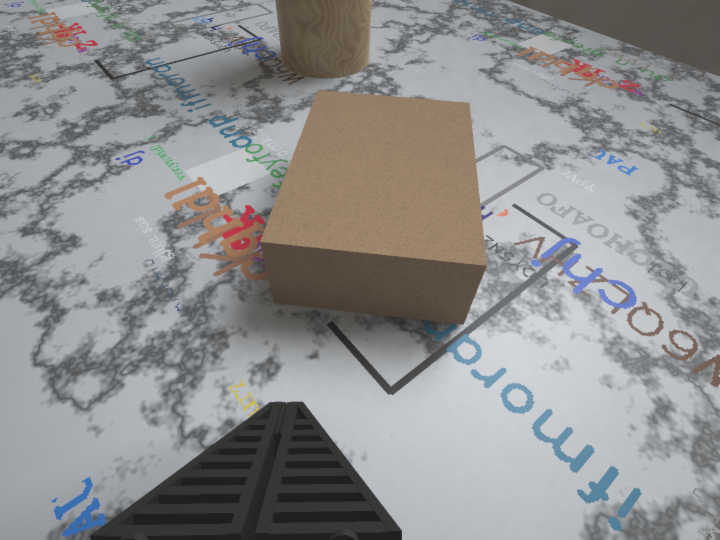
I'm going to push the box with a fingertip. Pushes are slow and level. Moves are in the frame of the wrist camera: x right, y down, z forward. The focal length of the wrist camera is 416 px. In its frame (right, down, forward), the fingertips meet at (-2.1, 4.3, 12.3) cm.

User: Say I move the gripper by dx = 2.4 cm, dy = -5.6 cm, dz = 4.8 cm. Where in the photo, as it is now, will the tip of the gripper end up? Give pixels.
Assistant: (366, 238)

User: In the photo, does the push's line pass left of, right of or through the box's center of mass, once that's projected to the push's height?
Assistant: Through it

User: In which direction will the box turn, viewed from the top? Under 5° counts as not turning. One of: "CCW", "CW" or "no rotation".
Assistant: no rotation
